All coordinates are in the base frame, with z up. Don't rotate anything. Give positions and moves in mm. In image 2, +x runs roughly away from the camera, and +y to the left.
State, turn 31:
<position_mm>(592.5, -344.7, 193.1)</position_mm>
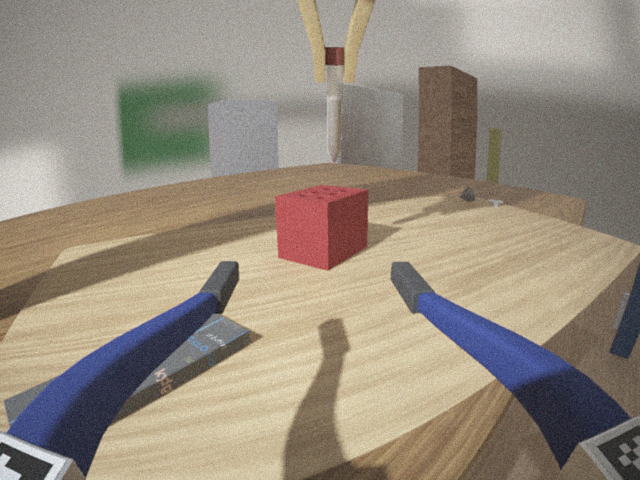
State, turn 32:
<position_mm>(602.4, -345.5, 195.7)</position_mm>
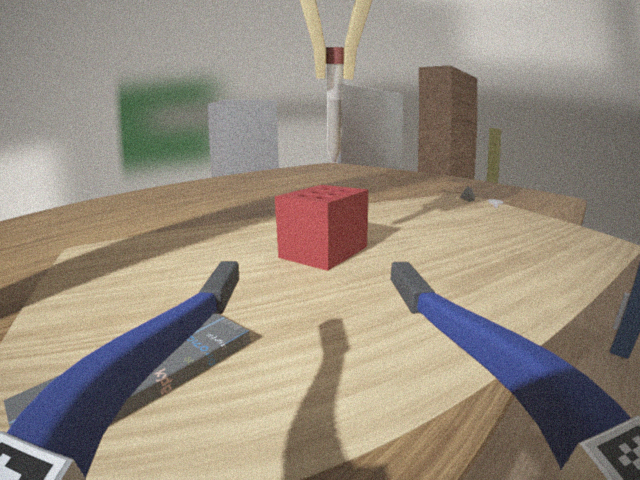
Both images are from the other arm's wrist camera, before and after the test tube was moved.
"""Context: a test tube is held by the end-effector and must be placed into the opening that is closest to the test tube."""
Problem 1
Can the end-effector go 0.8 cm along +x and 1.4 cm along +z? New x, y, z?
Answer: (610.4, -345.5, 209.7)
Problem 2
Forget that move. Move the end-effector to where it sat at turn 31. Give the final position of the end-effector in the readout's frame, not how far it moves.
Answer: (592.5, -344.7, 193.1)
